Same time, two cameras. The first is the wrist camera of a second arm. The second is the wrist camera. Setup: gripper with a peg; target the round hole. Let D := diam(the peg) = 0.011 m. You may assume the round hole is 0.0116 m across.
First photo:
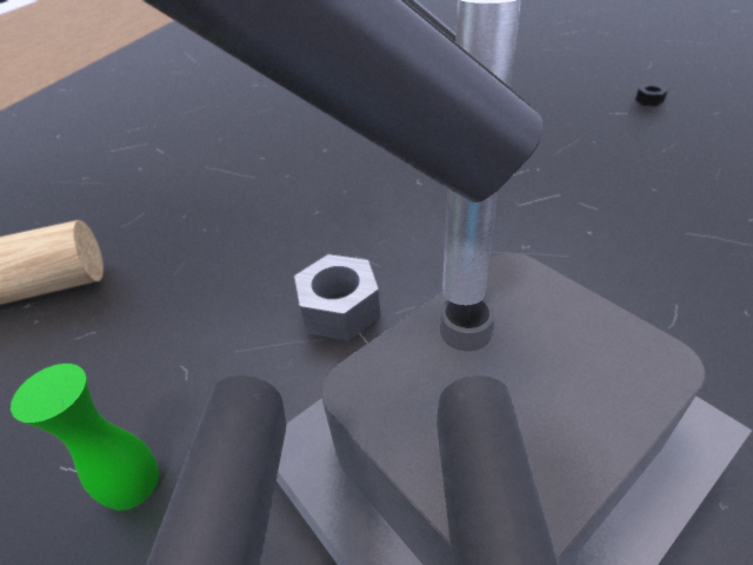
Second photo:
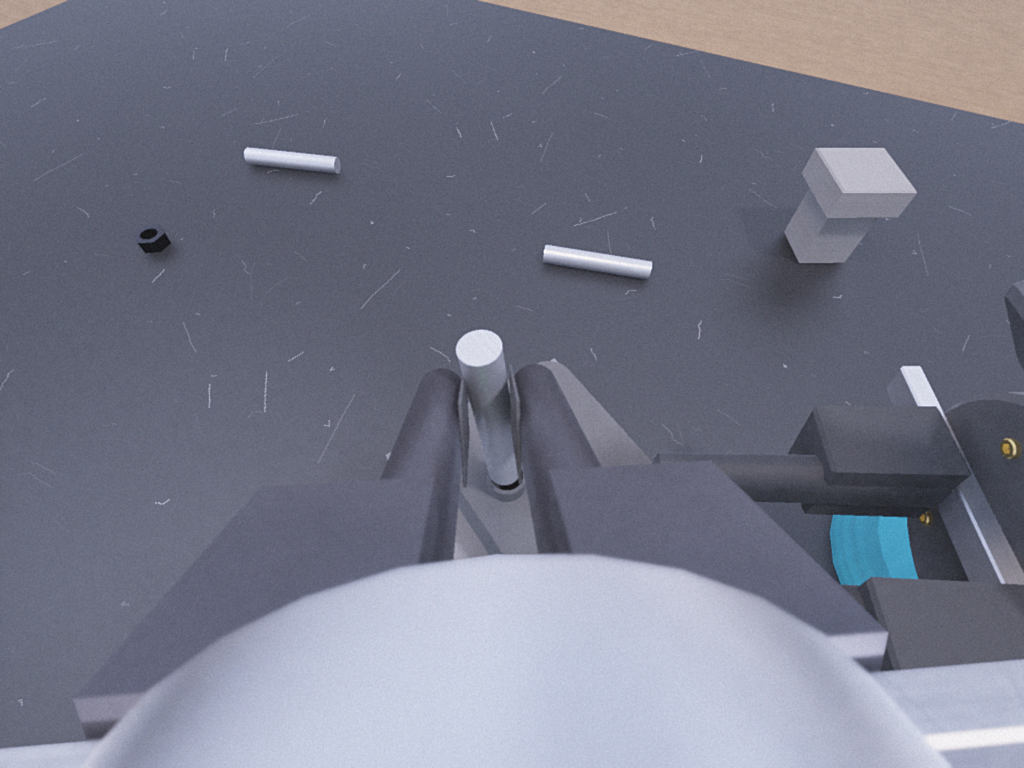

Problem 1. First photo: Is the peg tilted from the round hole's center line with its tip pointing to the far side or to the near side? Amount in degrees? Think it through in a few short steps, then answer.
If it were straight, the peg would be seen about 45° from end-on
It's seen about 51° from end-on
Its top leans 51 - 45 = 6° to the far side, so its tip points to the near side
Answer: 6° to the near side

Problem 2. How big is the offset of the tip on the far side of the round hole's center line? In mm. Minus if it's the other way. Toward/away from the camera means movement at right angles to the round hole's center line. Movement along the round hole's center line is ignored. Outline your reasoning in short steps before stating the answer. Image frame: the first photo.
The first photo: tip at [463, 291], round hole at [467, 311]
The second photo: tip at [504, 470], round hole at [507, 475]
Let g be the gap along the axis, d the offset away from the first photo's camera, and s the offset to the right in the first photo
s ≈ -1.3 mm
In the first photo it looks 5.2 mm out along the axis: 0.68 g + 0.73 d + 0.01 s = 5.2
In the second photo it looks -0.8 mm across the axis (right is positive): -0.96 d + 0.26 s = -0.8
Solving: g = 7.1 mm, d = 0.5 mm
Answer: 0.5

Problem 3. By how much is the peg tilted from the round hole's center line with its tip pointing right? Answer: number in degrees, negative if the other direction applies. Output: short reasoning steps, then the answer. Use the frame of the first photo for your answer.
Tip at [463, 291]
50 mm back along its center line: [480, 93]
If it were straight, that would be at [476, 103]
The difference has a component of 3.9 px right
At about 5.26 px/mm, that's 3.9 / 5.26 = 0.7 mm
Its top leans asin(0.7 / 50) = 1° that way, so its tip points left
Answer: -1
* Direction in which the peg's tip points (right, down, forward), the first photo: [0.03, 0.79, 0.61]
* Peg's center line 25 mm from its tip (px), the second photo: [497, 434]
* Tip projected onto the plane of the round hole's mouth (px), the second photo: [504, 478]
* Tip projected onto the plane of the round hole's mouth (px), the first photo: [462, 310]

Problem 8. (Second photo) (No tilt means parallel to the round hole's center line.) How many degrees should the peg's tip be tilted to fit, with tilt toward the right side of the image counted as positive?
-5°
